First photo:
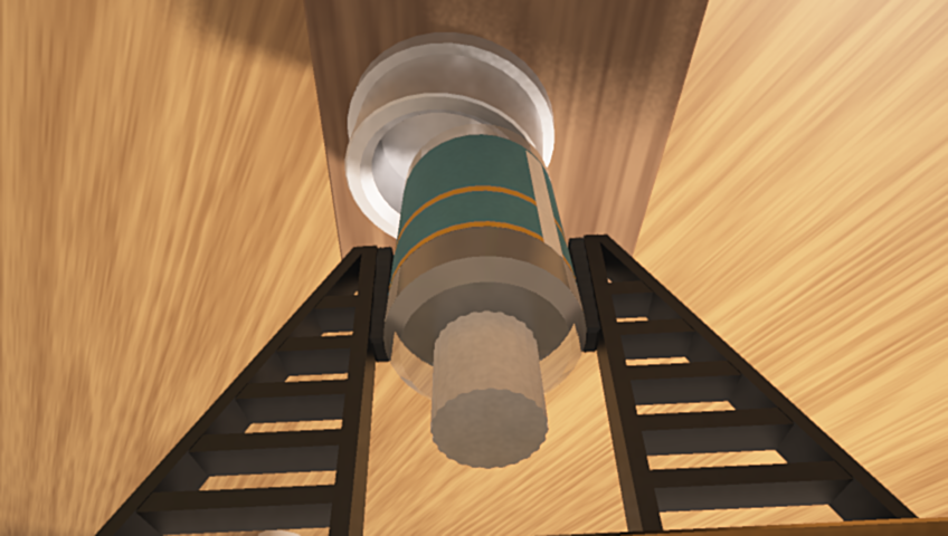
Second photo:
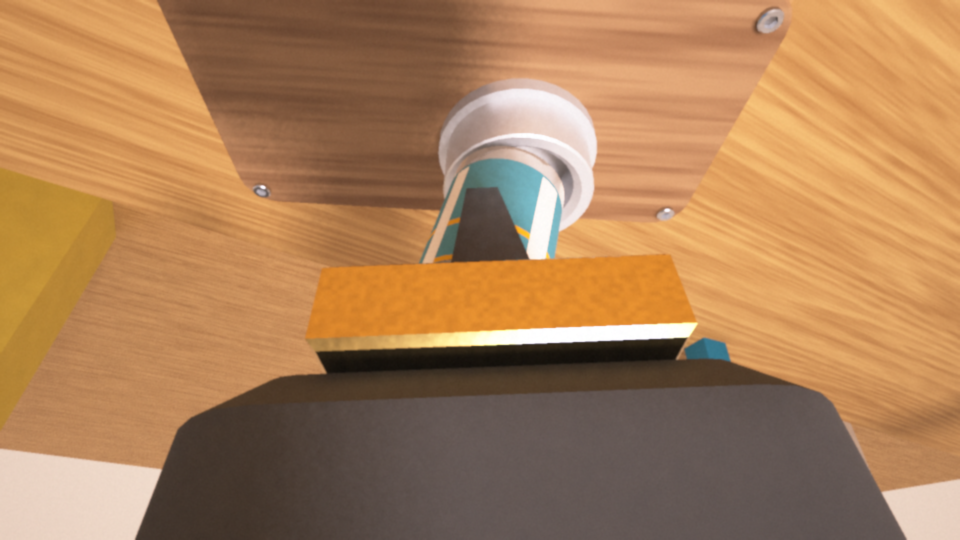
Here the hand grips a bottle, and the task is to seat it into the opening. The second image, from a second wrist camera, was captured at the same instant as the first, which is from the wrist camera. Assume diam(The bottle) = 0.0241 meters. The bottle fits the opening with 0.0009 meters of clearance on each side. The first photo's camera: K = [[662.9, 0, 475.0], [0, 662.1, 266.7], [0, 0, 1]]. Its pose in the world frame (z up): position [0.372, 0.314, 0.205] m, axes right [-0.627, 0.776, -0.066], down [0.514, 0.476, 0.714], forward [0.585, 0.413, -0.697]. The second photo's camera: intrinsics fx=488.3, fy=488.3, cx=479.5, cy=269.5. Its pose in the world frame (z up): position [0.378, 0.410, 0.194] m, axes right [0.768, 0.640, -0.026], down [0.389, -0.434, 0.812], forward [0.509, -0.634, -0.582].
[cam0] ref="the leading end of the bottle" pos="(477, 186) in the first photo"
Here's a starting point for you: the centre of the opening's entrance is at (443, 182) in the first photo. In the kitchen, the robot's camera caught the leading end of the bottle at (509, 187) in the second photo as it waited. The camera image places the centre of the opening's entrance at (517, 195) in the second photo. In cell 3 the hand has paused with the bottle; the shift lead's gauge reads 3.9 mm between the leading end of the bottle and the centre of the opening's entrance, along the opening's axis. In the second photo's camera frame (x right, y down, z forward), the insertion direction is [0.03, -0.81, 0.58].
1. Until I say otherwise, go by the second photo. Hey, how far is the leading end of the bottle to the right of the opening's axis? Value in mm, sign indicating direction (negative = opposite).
-2
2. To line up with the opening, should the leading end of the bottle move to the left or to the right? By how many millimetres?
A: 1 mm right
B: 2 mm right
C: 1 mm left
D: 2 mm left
B
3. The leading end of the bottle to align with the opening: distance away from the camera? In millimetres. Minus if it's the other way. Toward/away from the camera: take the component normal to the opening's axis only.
6
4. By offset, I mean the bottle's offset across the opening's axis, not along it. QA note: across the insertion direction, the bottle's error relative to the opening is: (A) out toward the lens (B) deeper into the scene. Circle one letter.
A
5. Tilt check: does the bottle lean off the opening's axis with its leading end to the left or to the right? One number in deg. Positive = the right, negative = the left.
11
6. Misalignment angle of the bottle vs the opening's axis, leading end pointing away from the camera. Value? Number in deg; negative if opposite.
6
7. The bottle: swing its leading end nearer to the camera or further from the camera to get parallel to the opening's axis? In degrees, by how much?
nearer, 6°
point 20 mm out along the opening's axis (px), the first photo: (430, 263)
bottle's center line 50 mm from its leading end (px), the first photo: (488, 407)
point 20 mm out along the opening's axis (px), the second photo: (519, 264)
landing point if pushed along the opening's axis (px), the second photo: (509, 175)
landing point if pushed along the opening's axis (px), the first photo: (478, 172)
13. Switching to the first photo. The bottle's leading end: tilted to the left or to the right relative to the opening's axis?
left
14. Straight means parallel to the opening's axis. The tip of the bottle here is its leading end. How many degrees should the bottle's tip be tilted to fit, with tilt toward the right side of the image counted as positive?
4°
